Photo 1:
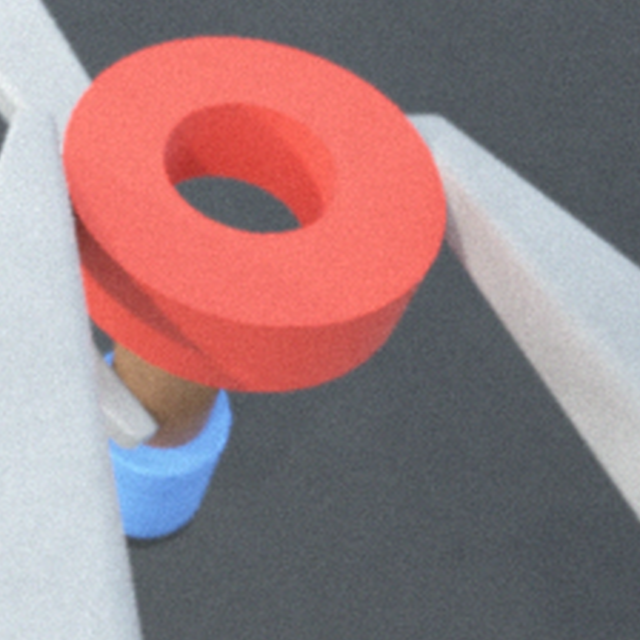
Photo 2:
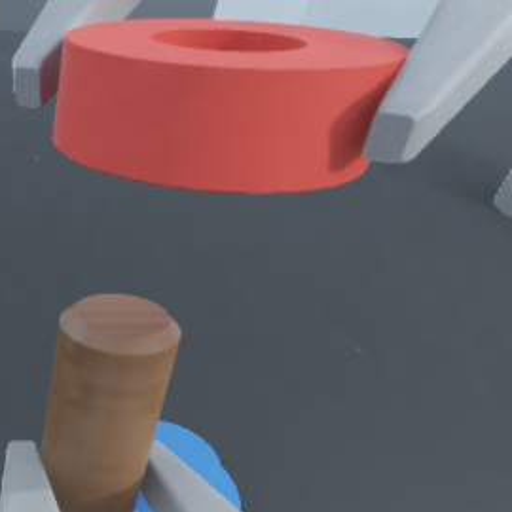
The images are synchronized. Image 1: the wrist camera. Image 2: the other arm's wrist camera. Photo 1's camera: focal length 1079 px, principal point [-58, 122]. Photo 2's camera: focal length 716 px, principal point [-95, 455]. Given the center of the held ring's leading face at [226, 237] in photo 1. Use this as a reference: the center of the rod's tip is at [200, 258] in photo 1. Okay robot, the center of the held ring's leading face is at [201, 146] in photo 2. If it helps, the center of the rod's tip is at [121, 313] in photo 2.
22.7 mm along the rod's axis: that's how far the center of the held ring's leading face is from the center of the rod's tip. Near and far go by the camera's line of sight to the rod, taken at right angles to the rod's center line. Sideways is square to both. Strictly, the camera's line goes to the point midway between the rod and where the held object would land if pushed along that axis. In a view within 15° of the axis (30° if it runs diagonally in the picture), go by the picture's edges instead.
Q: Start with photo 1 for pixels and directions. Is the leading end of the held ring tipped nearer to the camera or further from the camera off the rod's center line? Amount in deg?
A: 0°
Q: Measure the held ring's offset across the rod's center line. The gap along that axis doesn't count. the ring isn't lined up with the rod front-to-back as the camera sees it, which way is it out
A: forward, toward the camera
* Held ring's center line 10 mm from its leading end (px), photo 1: [243, 186]
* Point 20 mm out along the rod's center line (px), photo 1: [225, 172]
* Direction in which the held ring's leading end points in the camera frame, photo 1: [0.00, 0.68, 0.73]
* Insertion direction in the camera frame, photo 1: [0.00, 0.68, 0.73]
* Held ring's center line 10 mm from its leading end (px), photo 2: [219, 71]
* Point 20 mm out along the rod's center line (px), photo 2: [148, 184]
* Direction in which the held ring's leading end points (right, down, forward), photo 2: [0.00, 0.79, 0.61]
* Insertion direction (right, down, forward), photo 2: [0.00, 0.79, 0.61]
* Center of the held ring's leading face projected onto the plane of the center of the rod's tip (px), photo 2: [167, 289]
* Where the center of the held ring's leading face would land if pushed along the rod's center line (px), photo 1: [195, 333]
